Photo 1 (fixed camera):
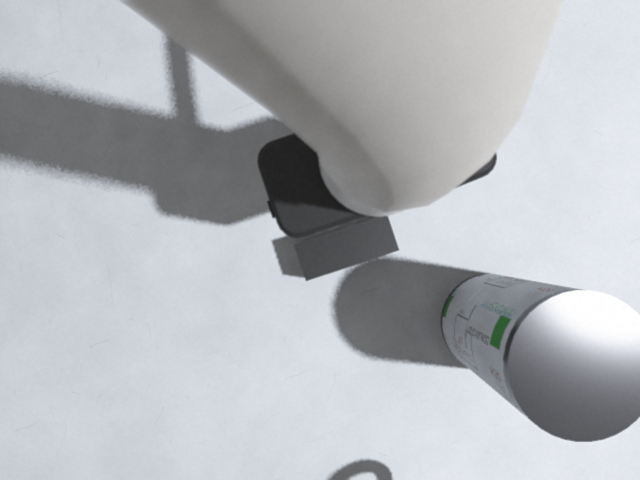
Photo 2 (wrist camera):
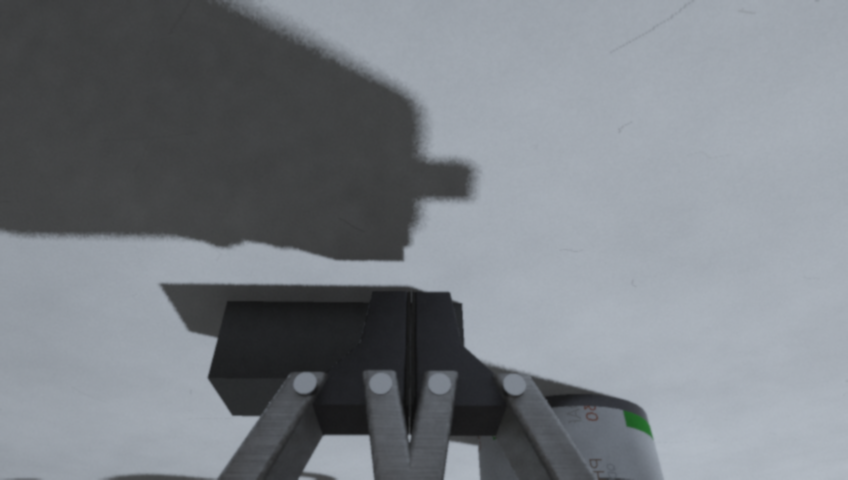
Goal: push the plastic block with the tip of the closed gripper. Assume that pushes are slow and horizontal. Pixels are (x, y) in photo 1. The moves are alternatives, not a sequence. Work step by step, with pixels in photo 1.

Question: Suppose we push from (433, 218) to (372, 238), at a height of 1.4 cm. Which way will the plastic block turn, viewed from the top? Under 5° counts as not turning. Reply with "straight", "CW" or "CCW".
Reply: Center of mass: (345, 247)
The line of the push goes through the center of mass.
That leaves almost no lever to turn it.
Answer: straight

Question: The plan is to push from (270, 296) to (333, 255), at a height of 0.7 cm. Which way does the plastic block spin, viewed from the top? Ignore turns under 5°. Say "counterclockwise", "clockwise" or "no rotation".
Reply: Center of mass: (345, 247)
The line of the push goes through the center of mass.
That leaves almost no lever to turn it.
Answer: no rotation

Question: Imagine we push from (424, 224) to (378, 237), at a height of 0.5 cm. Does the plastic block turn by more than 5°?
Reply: Center of mass: (345, 247)
The line of the push goes through the center of mass.
That leaves almost no lever to turn it.
Answer: No
